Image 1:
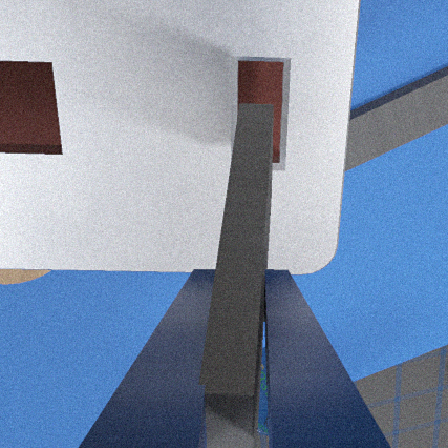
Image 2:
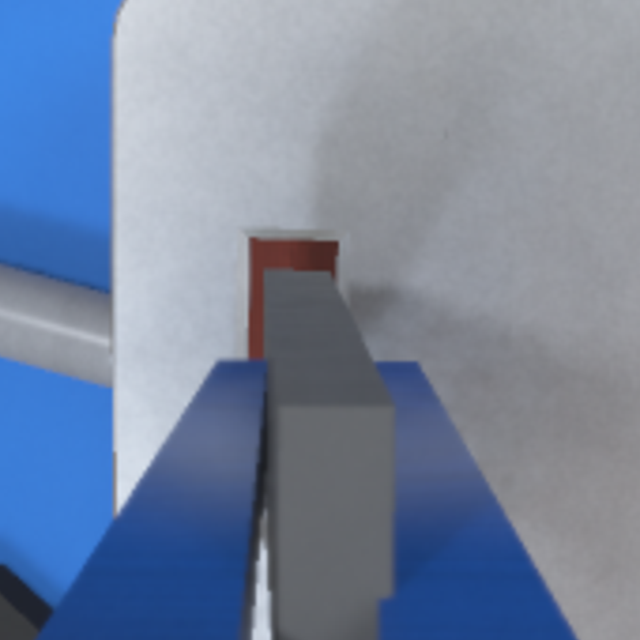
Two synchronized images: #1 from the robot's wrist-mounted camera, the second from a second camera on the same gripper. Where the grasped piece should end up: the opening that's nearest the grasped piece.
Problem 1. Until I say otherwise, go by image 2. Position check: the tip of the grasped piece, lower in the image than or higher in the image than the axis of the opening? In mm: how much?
Higher, 0.8 mm
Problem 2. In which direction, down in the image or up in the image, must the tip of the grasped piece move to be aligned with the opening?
Down
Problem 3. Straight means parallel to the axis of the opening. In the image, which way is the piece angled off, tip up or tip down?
Tip down
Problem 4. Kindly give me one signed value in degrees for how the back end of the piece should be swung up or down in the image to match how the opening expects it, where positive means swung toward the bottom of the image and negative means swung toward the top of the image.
+4°
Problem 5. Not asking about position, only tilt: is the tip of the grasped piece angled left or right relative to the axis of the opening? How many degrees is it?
Left, 3°
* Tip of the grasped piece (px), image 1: [256, 149]
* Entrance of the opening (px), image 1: [259, 115]
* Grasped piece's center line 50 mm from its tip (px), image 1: [238, 329]
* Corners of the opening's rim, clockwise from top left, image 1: [237, 62], [284, 63], [279, 165], [236, 164]
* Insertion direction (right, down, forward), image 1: [-0.03, -0.56, 0.83]
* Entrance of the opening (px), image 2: [291, 344]
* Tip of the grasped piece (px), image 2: [295, 367]
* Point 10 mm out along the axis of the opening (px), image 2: [288, 366]
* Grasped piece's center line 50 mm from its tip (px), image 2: [317, 488]
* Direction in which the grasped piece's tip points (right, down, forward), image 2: [-0.09, -0.18, 0.98]
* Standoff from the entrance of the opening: 14.2 mm
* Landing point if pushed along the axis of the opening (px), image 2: [298, 336]
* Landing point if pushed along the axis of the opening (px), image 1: [255, 119]
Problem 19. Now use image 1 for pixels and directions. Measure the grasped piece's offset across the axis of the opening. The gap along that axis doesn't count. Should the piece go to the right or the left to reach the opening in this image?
The right
